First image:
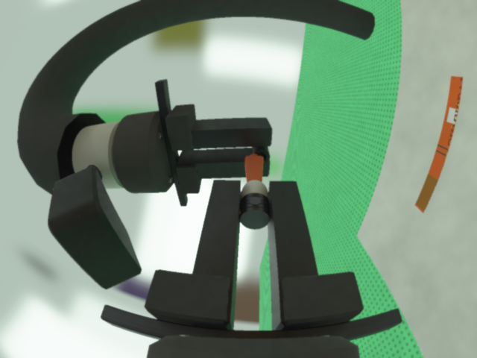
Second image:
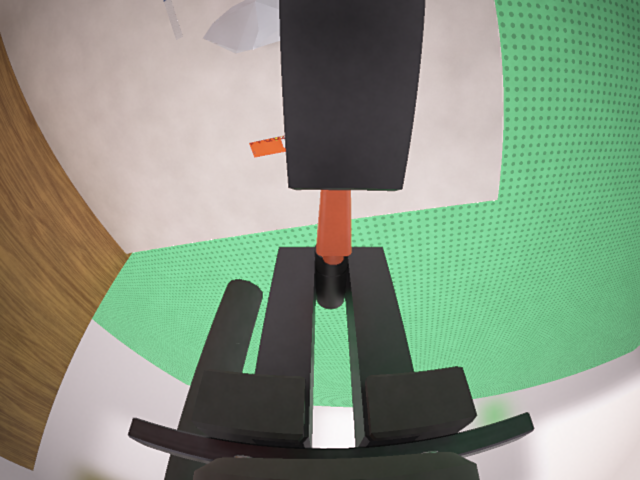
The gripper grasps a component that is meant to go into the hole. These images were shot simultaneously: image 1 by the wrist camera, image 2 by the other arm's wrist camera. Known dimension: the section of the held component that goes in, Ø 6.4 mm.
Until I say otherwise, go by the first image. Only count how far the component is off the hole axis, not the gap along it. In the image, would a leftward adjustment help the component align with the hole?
No
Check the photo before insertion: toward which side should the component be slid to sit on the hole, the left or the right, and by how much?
The right, 4.7 mm
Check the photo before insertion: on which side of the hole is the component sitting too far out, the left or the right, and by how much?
The left, 4.7 mm
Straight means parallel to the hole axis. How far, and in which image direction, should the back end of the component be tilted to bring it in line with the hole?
2° to the right
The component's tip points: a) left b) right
b
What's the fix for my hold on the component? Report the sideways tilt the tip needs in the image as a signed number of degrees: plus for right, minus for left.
-2°
